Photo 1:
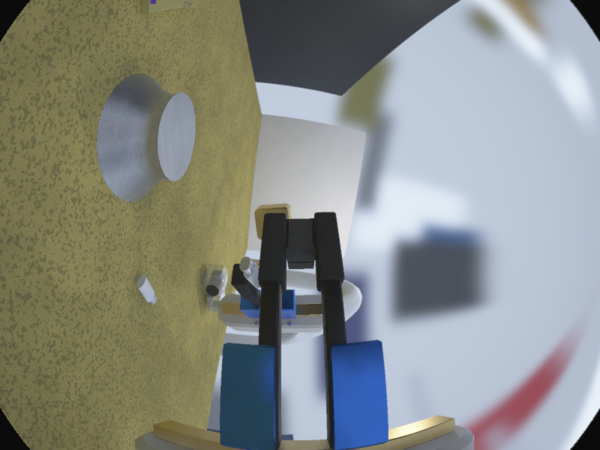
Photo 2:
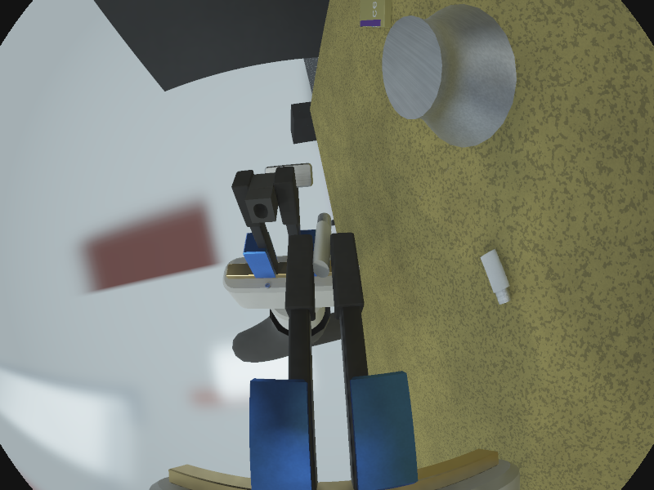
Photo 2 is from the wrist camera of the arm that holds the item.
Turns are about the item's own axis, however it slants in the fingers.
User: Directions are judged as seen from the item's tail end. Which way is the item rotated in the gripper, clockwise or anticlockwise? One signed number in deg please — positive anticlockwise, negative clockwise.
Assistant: 8
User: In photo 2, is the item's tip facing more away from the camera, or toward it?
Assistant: away
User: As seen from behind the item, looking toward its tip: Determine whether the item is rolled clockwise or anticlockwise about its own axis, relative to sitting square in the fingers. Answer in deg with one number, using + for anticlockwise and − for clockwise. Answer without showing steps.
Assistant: 8
